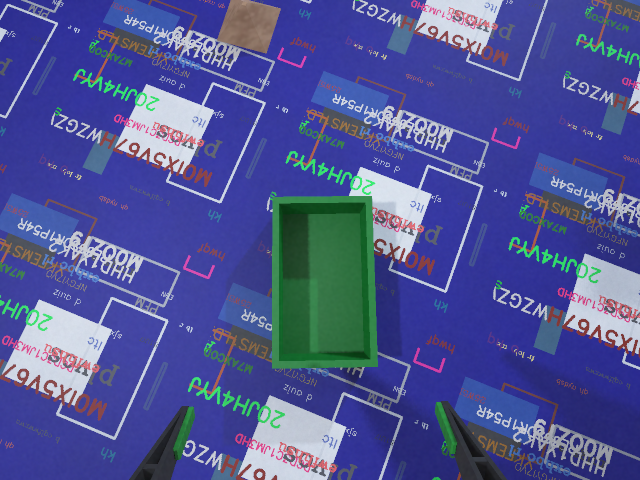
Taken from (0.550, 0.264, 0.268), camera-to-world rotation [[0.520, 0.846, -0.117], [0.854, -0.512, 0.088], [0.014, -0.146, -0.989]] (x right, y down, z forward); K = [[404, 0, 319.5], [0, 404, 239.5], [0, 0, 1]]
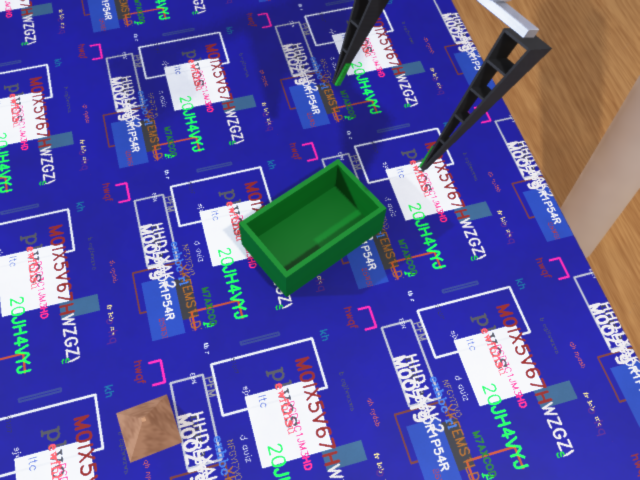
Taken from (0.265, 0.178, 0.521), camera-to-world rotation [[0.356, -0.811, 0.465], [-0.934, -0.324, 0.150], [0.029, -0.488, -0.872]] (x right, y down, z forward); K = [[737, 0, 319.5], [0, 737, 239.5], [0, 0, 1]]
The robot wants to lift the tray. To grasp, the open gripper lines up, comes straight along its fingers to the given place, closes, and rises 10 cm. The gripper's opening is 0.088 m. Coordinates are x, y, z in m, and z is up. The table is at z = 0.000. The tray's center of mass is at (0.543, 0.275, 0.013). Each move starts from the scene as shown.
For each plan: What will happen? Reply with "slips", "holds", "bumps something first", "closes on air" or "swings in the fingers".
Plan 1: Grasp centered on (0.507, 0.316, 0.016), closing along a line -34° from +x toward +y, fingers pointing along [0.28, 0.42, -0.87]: holds
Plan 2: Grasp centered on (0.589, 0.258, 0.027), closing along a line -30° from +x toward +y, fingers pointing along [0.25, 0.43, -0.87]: holds
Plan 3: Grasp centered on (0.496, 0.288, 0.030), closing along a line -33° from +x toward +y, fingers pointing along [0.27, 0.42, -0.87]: holds
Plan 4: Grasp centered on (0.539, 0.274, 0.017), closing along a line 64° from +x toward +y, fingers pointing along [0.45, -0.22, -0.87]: holds
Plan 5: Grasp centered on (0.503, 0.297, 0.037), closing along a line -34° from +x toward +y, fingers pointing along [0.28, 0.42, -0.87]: closes on air
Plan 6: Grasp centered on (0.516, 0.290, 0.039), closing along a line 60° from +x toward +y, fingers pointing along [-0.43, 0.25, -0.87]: closes on air
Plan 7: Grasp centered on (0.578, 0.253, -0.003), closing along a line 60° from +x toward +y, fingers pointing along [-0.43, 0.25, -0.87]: bumps something first
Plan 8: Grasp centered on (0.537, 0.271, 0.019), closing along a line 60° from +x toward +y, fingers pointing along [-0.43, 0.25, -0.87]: holds
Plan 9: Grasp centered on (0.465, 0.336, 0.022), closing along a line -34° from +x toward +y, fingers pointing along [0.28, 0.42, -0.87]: bumps something first
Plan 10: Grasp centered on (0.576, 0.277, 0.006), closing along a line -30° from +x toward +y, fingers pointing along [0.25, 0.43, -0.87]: holds
